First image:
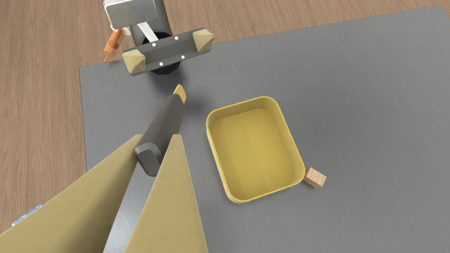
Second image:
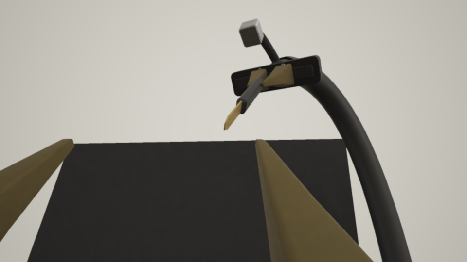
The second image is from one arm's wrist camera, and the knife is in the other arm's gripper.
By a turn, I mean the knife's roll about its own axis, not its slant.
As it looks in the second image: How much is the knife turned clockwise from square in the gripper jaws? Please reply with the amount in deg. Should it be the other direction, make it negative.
+24
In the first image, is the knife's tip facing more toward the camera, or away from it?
away
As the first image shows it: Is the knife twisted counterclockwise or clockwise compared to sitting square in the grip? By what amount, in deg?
counterclockwise, 24 degrees
